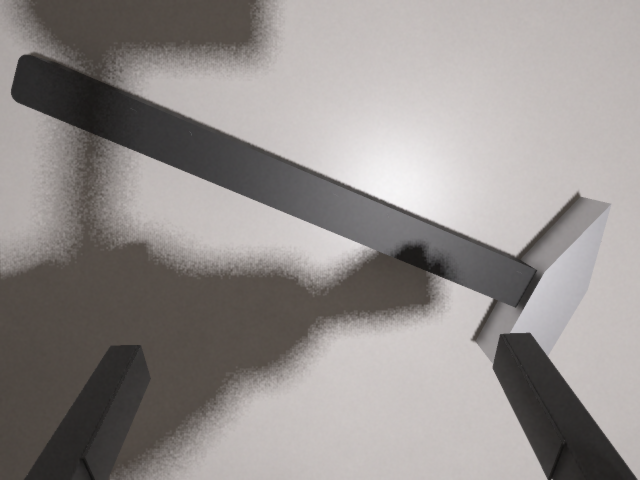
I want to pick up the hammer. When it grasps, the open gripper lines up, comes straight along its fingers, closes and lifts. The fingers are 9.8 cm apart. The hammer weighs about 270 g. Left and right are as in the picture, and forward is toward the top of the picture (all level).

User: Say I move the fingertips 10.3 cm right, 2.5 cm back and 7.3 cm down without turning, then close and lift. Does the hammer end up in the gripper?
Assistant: Yes.

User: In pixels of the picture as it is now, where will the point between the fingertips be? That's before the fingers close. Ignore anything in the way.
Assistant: (541, 324)

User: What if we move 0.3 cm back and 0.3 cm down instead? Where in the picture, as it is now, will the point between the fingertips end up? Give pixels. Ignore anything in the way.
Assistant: (321, 360)
